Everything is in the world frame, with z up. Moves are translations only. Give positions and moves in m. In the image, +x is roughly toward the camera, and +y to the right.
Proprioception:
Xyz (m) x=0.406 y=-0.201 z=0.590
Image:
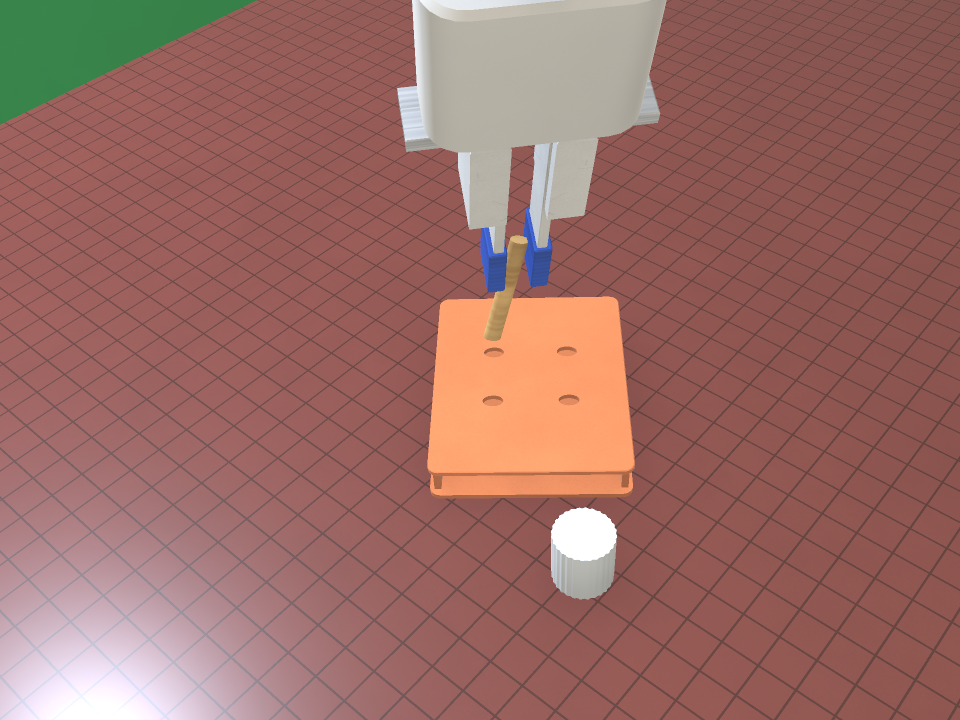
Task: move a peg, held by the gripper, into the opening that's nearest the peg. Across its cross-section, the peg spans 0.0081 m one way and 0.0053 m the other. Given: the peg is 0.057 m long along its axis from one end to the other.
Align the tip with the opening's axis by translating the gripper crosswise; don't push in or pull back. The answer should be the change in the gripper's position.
x=0.000 y=0.001 z=0.000
